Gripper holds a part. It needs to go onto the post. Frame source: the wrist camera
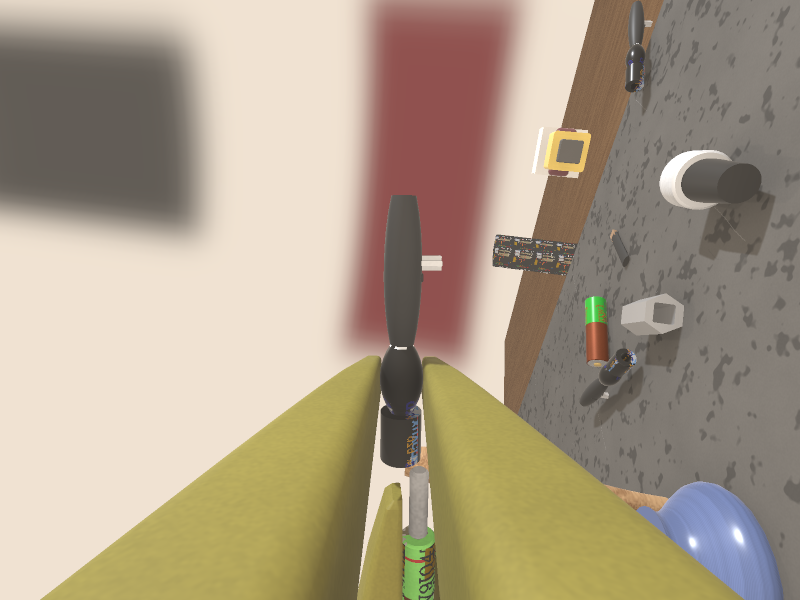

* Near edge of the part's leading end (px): (399, 468)
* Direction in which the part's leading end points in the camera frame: [-0.01, 0.99, 0.17]
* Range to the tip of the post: 12.5 cm
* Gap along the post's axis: 0.06 cm
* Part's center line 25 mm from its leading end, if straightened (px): (401, 373)
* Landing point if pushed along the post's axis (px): (400, 459)
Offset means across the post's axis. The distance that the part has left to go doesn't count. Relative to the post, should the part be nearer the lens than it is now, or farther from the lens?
Nearer
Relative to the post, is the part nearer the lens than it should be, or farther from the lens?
Farther
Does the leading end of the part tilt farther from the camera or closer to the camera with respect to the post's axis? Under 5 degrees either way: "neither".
neither
